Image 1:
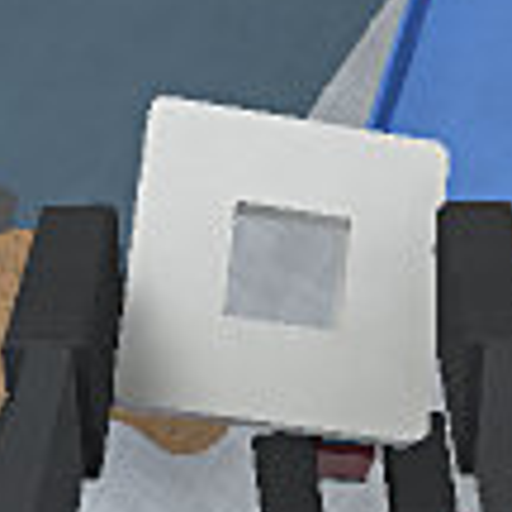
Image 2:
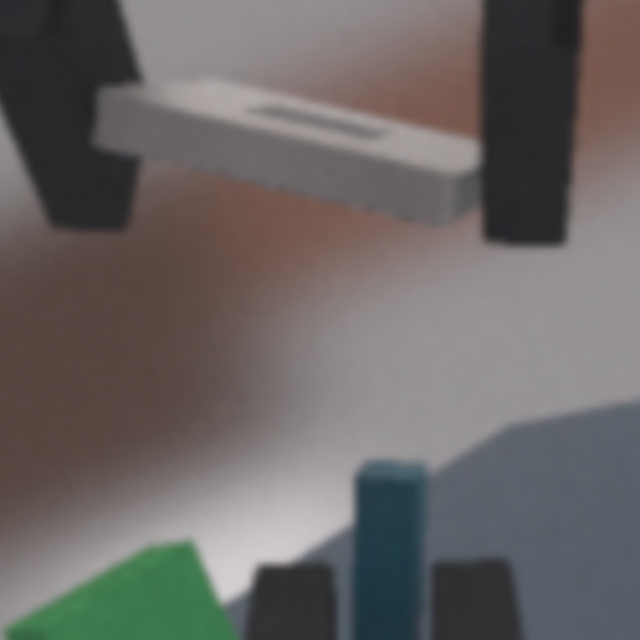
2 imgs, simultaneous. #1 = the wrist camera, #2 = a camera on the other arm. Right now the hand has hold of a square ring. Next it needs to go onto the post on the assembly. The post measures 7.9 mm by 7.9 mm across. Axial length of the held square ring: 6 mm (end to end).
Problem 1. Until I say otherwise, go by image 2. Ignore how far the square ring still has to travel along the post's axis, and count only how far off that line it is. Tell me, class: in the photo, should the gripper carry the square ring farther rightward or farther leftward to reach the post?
It should carry it farther rightward.

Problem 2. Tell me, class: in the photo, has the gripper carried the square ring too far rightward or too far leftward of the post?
It has carried it too far leftward.

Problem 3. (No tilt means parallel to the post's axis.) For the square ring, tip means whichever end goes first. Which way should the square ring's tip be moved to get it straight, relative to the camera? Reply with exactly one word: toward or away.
toward

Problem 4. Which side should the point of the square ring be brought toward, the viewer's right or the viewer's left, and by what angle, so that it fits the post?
The viewer's right, 10°

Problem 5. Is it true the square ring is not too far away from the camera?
No

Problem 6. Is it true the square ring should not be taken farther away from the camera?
Yes
